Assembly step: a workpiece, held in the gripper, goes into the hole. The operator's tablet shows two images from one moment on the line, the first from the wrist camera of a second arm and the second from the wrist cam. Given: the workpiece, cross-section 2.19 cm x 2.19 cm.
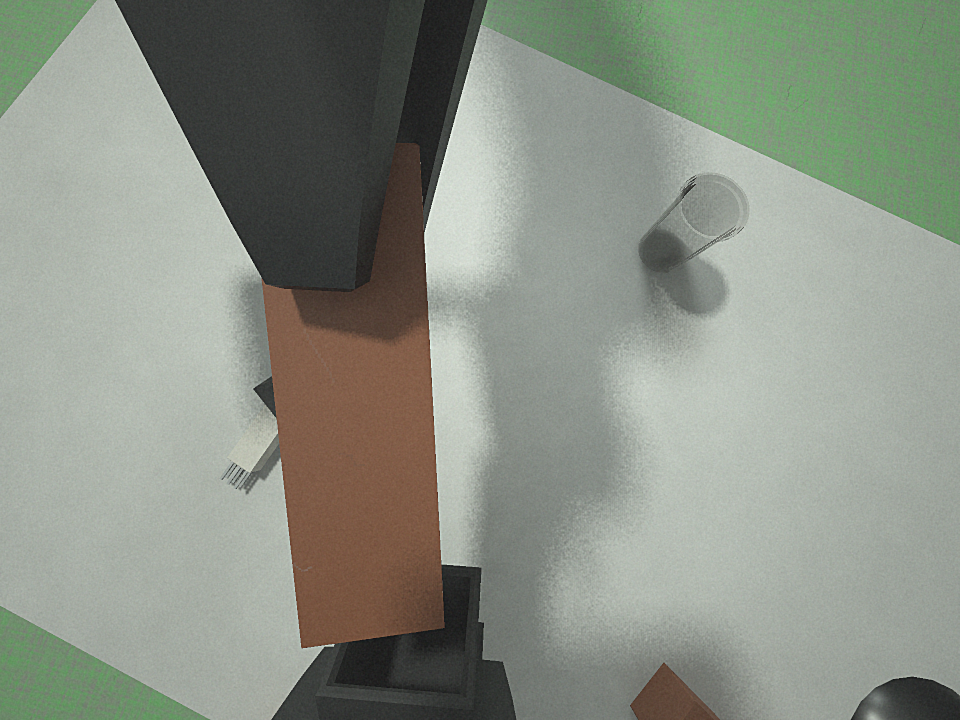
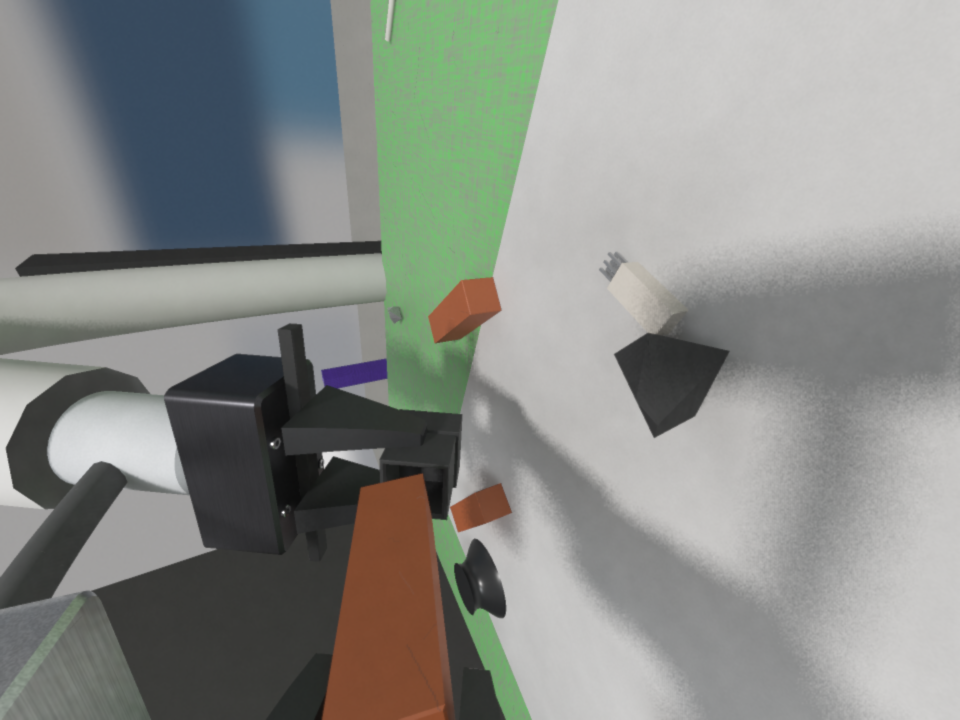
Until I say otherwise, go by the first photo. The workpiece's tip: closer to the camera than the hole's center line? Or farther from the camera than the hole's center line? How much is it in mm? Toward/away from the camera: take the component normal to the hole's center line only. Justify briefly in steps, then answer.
The first photo: tip at (383, 590), hole at (411, 620)
The second photo: tip at (398, 504), hole at (414, 491)
Let g be the gap along the axis, d the offset away from the first photo's camera, and s the offset to the right in the first photo
s ≈ -5.0 mm
In the first photo it looks 5.4 mm out along the axis: 0.56 g + 0.83 d + 0.04 s = 5.4
In the second photo it looks 5.9 mm out along the axis: 0.67 g - 0.39 d + 0.63 s = 5.9
Solving: g = 12.5 mm, d = -1.7 mm
So: 1.7 mm closer

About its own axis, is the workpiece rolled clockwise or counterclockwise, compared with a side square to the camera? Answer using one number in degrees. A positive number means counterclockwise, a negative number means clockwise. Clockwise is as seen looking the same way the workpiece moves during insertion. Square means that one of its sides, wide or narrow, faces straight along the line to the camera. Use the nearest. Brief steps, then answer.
Across its tip, its midline runs from (324, 597) to (439, 582)
Square to the camera, that would run from (322, 604) to (438, 576)
So it's rolled about 10° clockwise
So: -10

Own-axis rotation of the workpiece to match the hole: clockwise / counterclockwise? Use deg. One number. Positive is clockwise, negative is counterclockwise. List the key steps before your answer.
Across its tip, its midline runs from (324, 597) to (439, 582)
Matched to the hole, that would run from (328, 589) to (438, 590)
So it's rolled about 11° counterclockwise
So: +11

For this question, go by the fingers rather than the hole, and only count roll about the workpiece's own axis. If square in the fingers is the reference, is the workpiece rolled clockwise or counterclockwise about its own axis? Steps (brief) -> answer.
Across its tip, its midline runs from (324, 597) to (439, 582)
Square in the fingers, that would run from (328, 589) to (438, 591)
So it's rolled about 11° counterclockwise
So: counterclockwise

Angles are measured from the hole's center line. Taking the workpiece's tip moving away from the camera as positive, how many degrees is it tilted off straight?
-15°

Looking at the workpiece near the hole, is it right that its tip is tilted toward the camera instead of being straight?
Yes

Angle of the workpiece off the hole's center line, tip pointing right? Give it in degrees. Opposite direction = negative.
+1

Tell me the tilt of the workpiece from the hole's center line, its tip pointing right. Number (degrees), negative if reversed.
+1
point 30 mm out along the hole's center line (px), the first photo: (407, 505)
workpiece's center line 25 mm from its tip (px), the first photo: (373, 461)
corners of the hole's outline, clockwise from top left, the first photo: (374, 566), (471, 574), (461, 691), (333, 679)
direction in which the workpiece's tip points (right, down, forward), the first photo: [0.04, 0.99, 0.13]
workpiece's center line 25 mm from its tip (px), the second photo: (397, 557)
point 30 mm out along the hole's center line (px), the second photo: (394, 554)
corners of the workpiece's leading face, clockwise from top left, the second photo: (362, 487), (421, 474), (431, 520), (375, 534)
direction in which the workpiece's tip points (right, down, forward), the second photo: [-0.20, -0.28, 0.94]
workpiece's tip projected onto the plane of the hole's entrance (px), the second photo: (406, 482)
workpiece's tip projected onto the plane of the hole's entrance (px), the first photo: (386, 634)

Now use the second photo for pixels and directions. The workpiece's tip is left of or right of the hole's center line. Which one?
left

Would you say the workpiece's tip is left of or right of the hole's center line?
left
